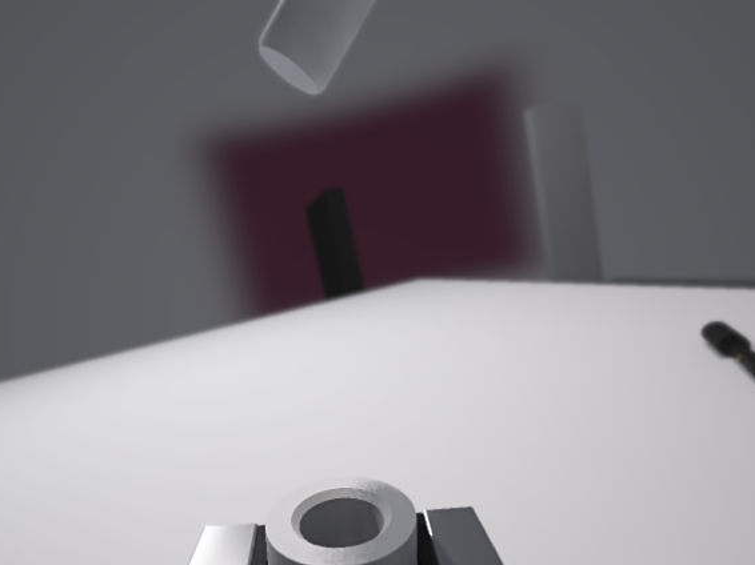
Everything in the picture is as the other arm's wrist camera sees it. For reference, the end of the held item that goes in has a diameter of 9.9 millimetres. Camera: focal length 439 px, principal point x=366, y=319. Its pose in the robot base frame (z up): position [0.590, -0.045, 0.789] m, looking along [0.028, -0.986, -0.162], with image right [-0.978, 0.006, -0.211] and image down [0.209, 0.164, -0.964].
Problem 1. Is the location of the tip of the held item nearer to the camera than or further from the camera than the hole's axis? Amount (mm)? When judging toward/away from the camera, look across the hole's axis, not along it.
further, 2.8 mm
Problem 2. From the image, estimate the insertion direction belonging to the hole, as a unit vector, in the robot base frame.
[0.18, 0.01, -0.98]
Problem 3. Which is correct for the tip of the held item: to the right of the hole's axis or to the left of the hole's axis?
left
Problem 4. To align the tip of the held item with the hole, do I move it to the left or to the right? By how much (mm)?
right, 4.2 mm
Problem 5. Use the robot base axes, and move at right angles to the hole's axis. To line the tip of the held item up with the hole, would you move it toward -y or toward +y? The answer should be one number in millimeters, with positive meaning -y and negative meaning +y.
-2.3
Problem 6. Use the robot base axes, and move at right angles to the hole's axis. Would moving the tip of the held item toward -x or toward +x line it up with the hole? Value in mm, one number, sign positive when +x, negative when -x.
-4.5
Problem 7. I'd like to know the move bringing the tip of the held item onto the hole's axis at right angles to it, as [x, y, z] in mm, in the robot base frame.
[-4.5, 2.3, -0.8]
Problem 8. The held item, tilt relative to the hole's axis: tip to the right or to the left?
left
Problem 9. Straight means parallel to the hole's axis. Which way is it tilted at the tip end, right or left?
left
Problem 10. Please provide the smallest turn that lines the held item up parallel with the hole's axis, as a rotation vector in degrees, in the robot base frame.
[-3, 33, 0]
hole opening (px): x=341, y=514
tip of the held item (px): x=289, y=71
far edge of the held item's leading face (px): x=291, y=84
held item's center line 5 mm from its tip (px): x=308, y=37
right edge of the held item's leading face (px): x=318, y=92
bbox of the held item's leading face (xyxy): [258, 46, 318, 94]
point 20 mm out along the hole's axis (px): x=335, y=384
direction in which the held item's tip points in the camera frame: [-0.52, 0.85, 0.08]
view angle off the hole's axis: 57°
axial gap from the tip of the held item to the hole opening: 62.2 mm
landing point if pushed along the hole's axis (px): x=312, y=506
